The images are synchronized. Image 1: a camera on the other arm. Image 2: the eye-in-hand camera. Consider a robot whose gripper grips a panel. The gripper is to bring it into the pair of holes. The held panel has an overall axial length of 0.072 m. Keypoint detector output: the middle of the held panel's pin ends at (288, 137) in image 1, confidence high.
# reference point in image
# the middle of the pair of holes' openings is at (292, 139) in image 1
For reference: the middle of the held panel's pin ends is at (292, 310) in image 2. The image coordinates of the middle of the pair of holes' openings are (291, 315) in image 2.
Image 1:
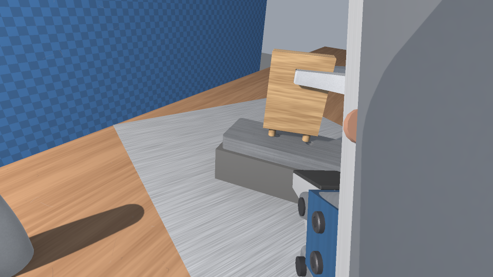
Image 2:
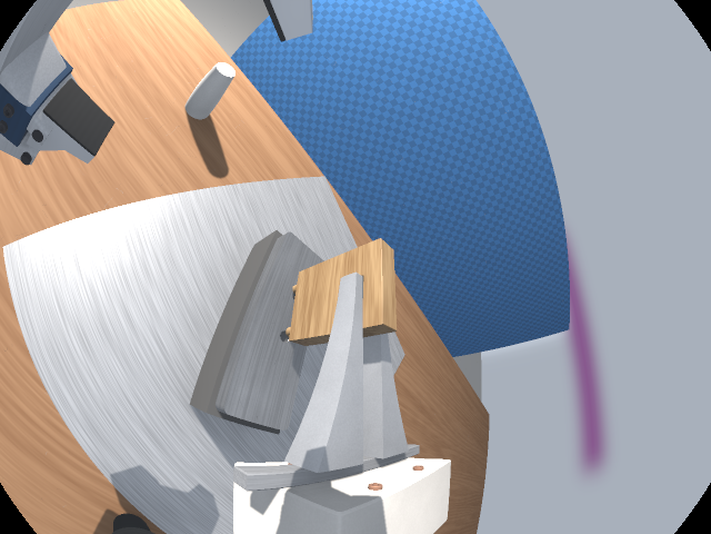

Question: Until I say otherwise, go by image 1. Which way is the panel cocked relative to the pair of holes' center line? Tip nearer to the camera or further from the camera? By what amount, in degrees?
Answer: nearer, 0.3°
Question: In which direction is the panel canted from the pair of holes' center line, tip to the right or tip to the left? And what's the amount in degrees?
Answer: right, 0.3°
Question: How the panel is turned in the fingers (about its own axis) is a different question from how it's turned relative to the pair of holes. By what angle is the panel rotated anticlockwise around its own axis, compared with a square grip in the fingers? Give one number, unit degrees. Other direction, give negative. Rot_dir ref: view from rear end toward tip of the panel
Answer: 0.0
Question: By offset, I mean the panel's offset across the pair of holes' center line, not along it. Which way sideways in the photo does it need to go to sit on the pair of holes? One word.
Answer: right
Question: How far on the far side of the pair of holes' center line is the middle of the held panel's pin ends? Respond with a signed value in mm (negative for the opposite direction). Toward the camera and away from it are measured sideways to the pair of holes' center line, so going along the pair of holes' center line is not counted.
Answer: 0.2
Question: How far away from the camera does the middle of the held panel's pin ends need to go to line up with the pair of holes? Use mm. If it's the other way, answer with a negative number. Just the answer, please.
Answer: -0.2
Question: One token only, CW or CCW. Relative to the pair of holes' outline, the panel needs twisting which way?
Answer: CW
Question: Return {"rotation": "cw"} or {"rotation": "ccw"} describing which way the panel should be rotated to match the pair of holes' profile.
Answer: {"rotation": "cw"}
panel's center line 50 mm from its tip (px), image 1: (298, 82)
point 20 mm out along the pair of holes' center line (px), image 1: (296, 118)
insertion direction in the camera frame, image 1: [-0.08, 0.87, 0.49]
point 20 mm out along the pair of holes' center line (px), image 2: (312, 310)
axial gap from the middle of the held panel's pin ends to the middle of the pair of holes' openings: 0.2 mm
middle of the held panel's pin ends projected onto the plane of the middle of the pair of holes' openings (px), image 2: (292, 310)
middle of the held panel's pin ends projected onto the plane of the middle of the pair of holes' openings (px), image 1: (288, 138)
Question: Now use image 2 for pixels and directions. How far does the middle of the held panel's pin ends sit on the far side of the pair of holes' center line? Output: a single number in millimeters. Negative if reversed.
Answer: 2.2
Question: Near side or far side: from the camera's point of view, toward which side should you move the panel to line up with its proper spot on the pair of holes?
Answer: Near side
